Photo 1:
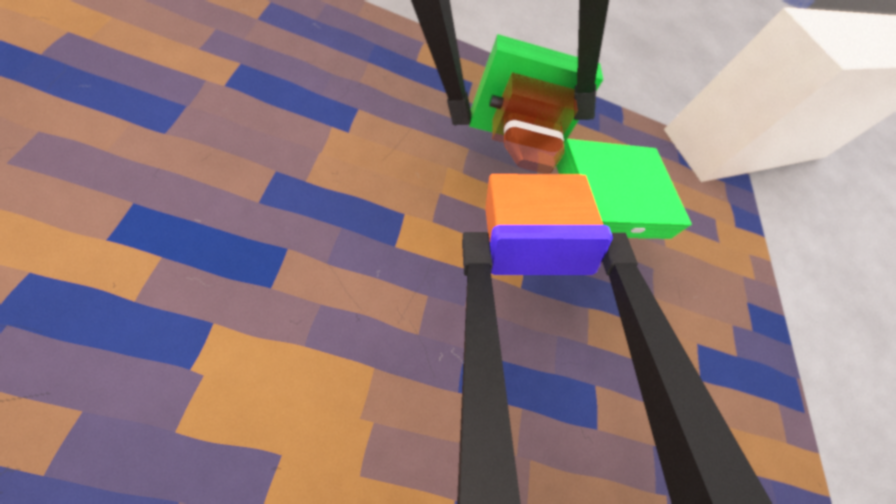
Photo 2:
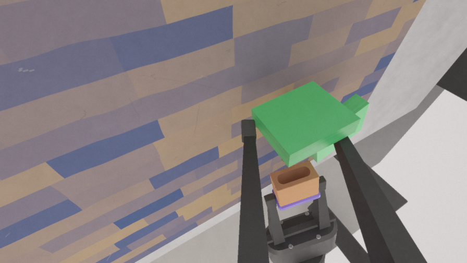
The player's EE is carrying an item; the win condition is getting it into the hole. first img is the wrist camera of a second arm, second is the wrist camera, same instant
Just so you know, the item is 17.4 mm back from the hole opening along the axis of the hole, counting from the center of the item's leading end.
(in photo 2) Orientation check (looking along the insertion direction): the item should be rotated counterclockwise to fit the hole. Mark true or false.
False
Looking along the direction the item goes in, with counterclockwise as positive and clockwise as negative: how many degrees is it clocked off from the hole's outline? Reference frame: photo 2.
12°
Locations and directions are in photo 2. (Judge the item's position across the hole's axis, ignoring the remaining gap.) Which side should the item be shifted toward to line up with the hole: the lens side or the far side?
the lens side
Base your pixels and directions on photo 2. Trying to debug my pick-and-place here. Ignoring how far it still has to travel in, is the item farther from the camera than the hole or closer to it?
Farther
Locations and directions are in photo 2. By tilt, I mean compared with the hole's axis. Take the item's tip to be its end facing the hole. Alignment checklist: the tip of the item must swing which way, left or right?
right
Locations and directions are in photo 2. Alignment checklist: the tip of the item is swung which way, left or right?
left
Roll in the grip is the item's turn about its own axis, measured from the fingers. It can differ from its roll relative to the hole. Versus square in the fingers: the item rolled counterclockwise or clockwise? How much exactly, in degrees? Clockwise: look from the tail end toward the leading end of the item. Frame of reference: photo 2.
Counterclockwise, 26°
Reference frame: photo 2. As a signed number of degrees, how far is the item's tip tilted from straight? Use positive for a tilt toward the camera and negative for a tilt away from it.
-4°
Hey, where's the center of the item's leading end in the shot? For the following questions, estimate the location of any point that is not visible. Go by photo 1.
(535, 166)
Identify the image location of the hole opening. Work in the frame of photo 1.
(534, 192)
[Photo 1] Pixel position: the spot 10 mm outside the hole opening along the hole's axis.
(530, 176)
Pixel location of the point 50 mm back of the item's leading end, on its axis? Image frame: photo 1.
(531, 93)
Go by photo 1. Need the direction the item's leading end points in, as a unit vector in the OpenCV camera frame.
[-0.07, 0.82, -0.57]
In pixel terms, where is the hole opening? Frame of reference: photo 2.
(293, 175)
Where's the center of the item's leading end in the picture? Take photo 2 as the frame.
(295, 160)
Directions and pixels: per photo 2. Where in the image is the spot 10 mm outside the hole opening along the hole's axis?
(292, 168)
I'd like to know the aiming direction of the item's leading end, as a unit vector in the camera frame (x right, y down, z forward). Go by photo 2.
[0.12, 0.64, 0.76]
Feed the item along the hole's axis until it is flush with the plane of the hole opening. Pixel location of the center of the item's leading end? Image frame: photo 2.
(296, 172)
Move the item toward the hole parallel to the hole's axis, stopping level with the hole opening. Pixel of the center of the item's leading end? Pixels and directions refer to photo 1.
(542, 194)
